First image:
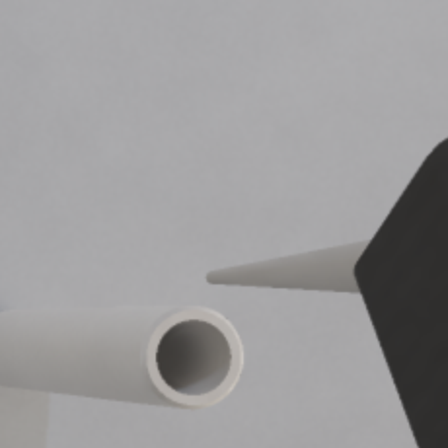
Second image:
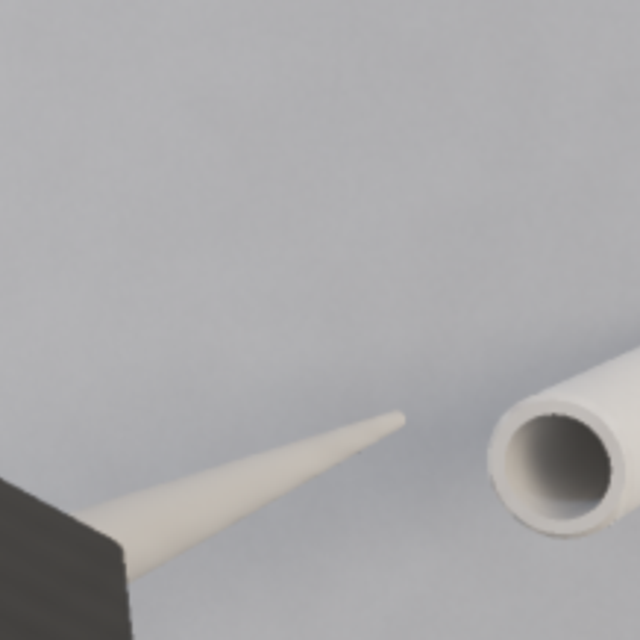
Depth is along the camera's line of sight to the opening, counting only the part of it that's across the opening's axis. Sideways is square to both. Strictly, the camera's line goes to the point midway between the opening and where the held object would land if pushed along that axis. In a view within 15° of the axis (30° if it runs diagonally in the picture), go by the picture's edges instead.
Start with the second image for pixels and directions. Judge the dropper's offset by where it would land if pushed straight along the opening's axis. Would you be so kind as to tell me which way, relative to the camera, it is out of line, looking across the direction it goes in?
Away from the camera

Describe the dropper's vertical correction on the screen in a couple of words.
Move it down

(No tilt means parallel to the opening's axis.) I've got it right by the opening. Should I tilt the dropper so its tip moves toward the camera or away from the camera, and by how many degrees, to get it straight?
Tip away from the camera, 3°

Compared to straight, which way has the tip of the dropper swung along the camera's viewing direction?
Toward the camera
